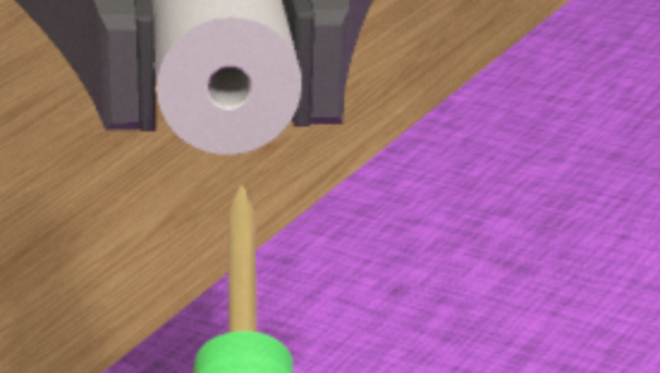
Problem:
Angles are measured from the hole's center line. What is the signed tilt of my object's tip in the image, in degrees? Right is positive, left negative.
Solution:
6°
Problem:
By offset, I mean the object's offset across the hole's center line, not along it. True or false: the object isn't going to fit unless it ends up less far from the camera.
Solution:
False
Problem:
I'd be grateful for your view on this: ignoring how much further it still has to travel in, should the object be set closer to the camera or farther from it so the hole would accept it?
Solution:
farther
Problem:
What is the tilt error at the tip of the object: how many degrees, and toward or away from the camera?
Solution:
13° toward the camera
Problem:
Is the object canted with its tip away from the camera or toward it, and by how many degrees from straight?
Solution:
Tip toward the camera, 13°
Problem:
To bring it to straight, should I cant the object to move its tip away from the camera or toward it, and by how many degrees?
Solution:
Tip away from the camera, 13°
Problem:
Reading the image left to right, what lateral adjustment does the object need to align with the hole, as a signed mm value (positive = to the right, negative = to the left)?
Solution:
+0.7 mm
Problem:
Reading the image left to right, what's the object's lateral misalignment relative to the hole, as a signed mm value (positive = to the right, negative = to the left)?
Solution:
-0.7 mm
